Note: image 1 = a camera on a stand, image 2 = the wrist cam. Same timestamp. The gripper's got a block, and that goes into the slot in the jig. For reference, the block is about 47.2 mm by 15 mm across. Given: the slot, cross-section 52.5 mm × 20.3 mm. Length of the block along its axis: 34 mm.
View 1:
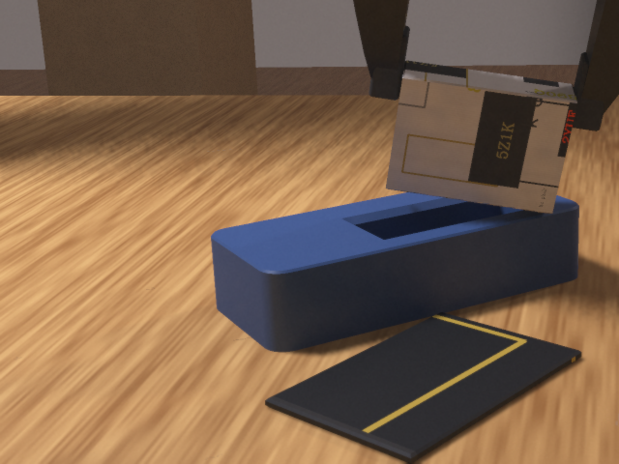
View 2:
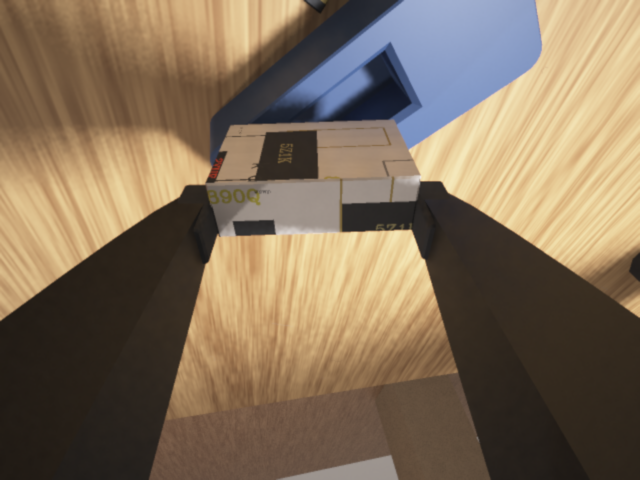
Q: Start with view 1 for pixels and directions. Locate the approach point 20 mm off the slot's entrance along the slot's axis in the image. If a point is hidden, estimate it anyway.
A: (445, 144)

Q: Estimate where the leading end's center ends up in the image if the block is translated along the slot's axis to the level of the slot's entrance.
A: (468, 211)

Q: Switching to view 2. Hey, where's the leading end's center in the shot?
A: (313, 146)

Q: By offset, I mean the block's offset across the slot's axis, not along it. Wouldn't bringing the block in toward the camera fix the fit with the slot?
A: No

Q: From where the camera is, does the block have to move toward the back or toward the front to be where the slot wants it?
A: back

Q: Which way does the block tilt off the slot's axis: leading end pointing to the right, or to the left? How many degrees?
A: Right, 7°

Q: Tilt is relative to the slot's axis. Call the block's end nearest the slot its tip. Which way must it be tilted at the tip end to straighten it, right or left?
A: left

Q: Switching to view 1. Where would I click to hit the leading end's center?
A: (468, 191)

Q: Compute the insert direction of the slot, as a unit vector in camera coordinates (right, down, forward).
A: [0.05, 0.95, 0.30]

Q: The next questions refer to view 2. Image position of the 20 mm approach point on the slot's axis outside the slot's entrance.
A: (344, 171)

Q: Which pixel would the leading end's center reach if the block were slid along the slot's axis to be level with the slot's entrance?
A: (309, 135)

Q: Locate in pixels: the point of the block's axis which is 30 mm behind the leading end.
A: (314, 199)

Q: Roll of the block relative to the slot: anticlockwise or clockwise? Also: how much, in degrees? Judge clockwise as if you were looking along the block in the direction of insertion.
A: Clockwise, 34°

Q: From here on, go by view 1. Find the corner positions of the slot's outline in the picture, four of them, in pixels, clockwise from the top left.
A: (350, 218), (500, 188), (541, 203), (386, 236)

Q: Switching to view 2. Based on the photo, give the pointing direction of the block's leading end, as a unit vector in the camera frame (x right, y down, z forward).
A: [-0.02, -0.63, 0.78]

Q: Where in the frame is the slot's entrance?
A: (329, 133)

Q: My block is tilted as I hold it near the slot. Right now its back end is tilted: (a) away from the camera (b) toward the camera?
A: b

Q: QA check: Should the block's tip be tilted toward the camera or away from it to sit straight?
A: The tip should be tilted 11° toward the camera.

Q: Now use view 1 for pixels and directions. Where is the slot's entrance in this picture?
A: (446, 211)

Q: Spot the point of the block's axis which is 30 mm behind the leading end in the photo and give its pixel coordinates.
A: (486, 93)
